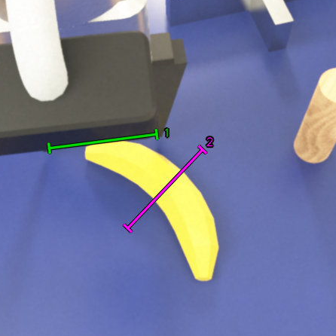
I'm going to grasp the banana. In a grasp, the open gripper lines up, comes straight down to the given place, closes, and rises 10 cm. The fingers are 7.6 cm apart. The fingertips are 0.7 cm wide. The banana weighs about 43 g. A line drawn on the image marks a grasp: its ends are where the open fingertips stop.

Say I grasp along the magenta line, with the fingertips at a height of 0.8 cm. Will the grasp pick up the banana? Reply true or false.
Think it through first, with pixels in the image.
Open fingertips: [127, 228] and [202, 149]
Way in: clear.
The fingers overlap it by 1.5 cm from their tips.
Width at the pads: 2.7 cm
Once gripped, the pads press on it about 5° from head-on.
Weight: about 43 g
Center of mass: [162, 190], 0.6 cm horizontally from the middle of where it's gripped
The pads can hold that.
Answer: true
